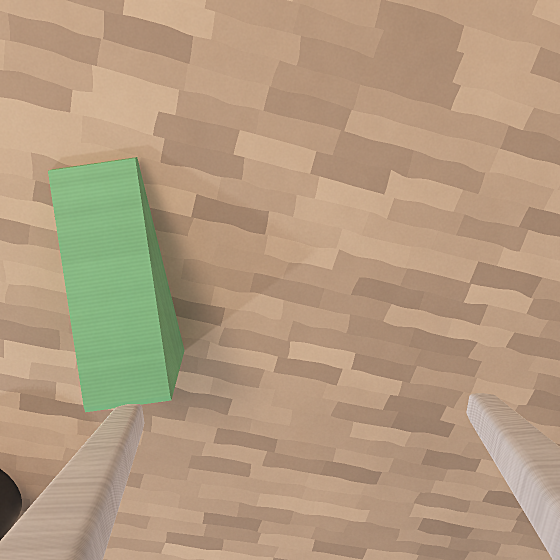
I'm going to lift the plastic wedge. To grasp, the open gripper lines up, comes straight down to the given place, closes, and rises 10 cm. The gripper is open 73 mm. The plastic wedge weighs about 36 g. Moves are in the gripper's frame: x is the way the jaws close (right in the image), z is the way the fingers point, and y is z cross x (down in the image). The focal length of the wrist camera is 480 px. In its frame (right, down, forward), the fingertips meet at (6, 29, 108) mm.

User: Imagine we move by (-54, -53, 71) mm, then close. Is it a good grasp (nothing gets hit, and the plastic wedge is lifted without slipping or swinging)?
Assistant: No
